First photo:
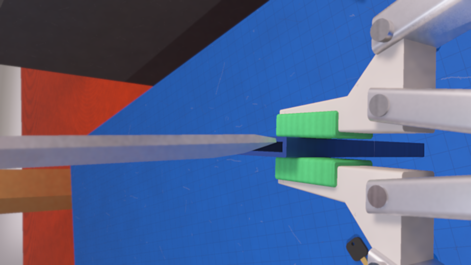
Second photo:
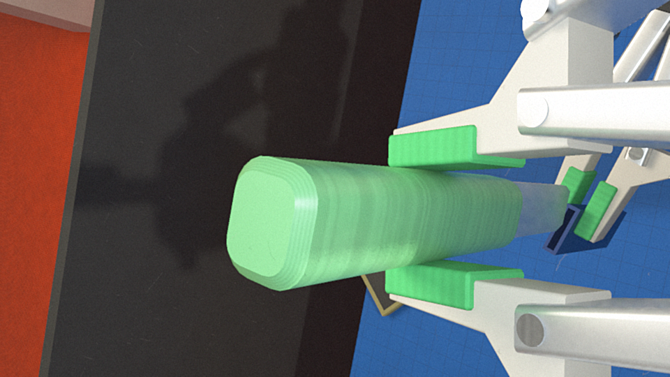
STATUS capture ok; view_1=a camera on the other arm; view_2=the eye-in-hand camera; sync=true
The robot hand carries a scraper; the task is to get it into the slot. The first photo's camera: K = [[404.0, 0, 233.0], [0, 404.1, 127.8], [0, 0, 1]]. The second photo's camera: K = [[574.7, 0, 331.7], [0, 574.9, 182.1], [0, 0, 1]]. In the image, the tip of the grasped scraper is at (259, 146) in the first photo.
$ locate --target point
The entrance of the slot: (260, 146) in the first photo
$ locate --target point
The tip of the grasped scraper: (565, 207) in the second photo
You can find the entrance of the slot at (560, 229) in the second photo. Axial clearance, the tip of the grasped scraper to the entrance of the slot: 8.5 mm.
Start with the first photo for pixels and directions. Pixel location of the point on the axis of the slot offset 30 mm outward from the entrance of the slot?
(158, 143)
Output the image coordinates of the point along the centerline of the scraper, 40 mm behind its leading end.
(85, 151)
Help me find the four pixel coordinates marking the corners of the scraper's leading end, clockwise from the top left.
(243, 149), (275, 138), (276, 142), (244, 153)
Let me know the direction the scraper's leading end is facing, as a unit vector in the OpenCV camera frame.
[0.77, 0.01, 0.64]
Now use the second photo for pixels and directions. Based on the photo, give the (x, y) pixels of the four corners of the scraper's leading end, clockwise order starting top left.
(567, 190), (570, 191), (562, 224), (559, 223)
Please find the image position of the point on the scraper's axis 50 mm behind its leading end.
(513, 210)
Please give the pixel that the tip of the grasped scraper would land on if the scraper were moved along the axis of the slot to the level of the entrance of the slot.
(572, 208)
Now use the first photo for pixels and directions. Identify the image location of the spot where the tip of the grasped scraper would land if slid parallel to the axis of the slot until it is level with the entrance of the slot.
(284, 146)
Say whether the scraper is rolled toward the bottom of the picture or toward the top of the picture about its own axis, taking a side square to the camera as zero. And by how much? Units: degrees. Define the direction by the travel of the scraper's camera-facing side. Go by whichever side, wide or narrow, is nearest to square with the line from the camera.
up, 12 degrees
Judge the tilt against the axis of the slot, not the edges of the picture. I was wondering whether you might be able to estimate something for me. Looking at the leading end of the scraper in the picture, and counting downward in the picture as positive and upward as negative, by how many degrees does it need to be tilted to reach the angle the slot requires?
+2°
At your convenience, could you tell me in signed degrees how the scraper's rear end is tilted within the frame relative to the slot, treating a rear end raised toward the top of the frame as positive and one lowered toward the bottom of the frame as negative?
-2°
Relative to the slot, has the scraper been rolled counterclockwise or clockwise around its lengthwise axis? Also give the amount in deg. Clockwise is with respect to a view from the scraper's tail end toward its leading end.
counterclockwise, 15 degrees
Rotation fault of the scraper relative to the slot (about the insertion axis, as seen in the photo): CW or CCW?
CCW
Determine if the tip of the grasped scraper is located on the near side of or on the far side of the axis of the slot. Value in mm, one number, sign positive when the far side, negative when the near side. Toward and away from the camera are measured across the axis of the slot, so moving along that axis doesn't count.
-8.4
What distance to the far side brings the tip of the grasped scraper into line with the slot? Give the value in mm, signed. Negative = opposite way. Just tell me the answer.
+8.4
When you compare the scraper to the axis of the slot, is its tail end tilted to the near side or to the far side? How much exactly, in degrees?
far side, 1 degree
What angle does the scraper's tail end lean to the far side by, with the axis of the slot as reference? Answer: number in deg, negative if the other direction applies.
+1
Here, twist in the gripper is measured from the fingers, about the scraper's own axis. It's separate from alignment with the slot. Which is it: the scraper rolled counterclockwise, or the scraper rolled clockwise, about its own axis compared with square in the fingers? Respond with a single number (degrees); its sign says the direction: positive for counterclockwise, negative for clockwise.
-13
